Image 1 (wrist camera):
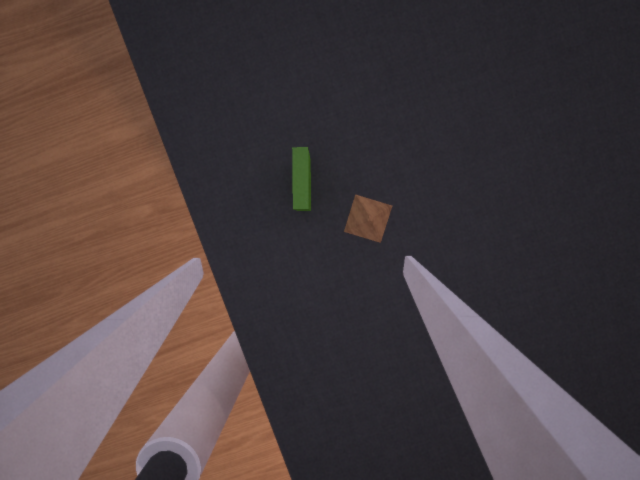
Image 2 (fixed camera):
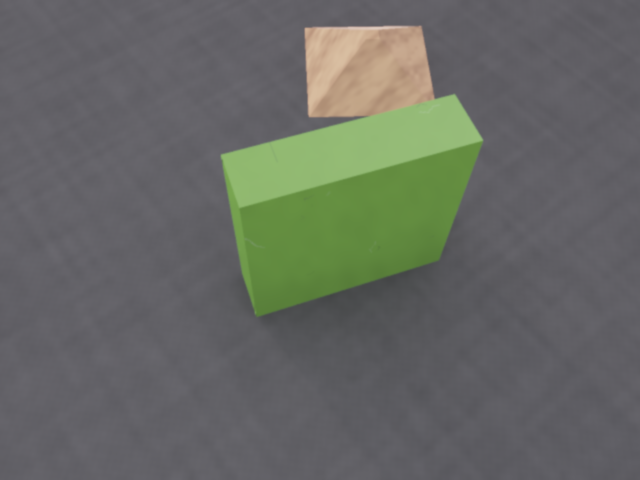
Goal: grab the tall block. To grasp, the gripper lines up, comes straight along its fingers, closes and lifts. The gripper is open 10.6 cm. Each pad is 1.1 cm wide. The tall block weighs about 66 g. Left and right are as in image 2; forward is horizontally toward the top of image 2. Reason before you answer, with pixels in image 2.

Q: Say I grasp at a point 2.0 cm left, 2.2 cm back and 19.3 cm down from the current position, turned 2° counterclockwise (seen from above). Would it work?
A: Open fingertips: [398, 81] and [558, 338]
Their height above the table: 2.6 cm
Way in: clear.
Between the pads: nothing. They close 0.4 cm to the side of it.
Answer: No.
